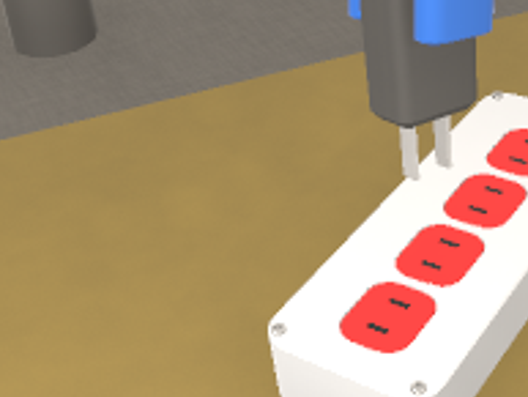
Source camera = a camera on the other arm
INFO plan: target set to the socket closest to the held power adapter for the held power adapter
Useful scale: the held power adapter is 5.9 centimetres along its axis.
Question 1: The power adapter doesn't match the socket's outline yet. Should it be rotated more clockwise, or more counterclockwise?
It should be rotated more counterclockwise.
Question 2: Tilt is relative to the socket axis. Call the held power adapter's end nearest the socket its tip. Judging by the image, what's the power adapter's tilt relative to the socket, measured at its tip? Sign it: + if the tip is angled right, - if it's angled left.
3°
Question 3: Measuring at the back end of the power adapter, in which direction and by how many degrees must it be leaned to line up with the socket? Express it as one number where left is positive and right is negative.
-3°
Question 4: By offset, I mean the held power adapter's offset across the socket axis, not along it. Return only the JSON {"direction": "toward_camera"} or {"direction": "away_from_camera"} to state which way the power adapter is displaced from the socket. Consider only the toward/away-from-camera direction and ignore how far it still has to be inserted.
{"direction": "away_from_camera"}
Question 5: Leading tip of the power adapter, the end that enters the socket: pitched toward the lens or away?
Toward the lens
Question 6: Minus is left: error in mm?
-4 mm
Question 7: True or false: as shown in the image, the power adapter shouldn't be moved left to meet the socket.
True
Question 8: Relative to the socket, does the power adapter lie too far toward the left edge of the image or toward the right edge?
It lies too far toward the left edge.
